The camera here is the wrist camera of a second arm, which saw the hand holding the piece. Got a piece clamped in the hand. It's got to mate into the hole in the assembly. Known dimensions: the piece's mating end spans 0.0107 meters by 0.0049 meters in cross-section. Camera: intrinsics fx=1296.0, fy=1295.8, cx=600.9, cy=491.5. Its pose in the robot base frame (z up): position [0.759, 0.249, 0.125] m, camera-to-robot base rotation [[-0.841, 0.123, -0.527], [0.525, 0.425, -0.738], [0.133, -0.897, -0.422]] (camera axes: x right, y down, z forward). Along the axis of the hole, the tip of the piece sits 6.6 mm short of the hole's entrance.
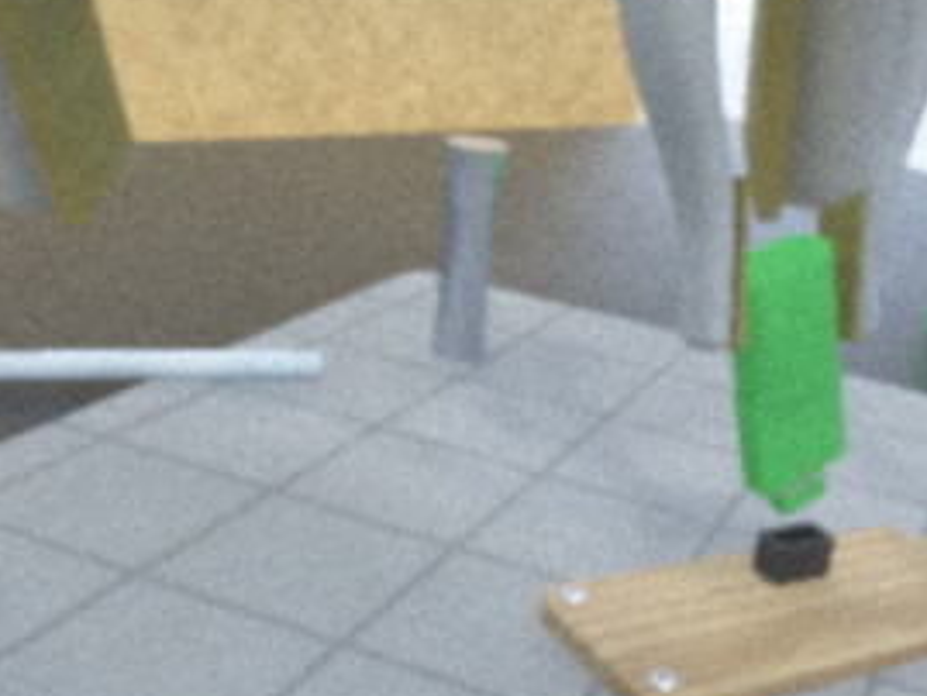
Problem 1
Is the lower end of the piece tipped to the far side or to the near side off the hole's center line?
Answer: Far side

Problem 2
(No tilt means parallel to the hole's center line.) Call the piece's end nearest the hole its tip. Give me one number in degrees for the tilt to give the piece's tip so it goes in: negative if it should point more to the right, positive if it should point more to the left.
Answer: +13°

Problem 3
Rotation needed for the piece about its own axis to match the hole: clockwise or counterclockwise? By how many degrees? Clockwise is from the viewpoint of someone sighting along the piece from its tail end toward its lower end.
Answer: Unclear from this view: somewhere between 21° clockwise and 9° counterclockwise. I'd look again from closer, or from another side.

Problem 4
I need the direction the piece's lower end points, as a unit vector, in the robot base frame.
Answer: [-0.35, -0.02, -0.94]

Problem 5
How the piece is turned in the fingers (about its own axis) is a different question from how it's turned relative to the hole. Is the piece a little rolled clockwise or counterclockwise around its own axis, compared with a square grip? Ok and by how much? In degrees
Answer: Can't tell exactly from this view: probably between 18° clockwise and 12° counterclockwise. I'd look again from closer, or from another side.

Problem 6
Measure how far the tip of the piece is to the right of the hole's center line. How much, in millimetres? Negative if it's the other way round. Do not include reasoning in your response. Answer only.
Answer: -1.5

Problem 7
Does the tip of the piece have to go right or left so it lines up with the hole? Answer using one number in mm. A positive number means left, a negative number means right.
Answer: -1.5

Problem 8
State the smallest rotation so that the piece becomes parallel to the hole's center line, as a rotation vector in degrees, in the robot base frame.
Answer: [1, -21, 0]
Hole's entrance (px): [798, 534]
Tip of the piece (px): [797, 500]
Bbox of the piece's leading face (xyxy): [770, 484, 825, 517]
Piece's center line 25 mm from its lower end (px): [788, 395]
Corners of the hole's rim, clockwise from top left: [766, 532], [810, 524], [829, 536], [784, 545]
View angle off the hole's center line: 65°
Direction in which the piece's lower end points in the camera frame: [0.16, 0.78, 0.60]
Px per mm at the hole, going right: 5.1
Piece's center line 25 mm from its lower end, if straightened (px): [823, 382]
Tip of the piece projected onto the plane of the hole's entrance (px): [791, 530]
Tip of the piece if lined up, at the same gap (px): [804, 504]
